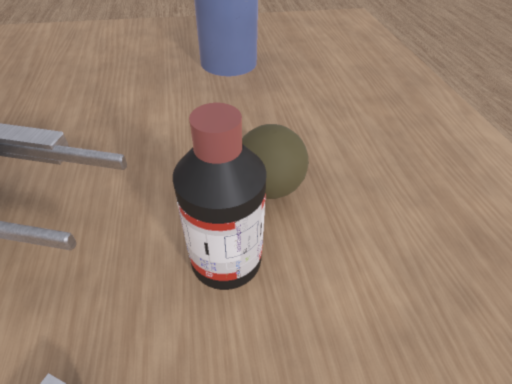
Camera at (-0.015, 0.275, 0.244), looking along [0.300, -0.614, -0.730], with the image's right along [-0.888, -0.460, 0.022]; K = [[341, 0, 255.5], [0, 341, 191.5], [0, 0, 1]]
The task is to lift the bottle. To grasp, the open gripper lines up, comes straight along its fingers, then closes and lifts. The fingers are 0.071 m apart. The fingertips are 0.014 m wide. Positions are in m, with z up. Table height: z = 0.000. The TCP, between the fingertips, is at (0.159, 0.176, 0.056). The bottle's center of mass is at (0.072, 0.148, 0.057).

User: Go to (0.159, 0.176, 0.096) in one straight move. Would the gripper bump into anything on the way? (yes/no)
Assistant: no
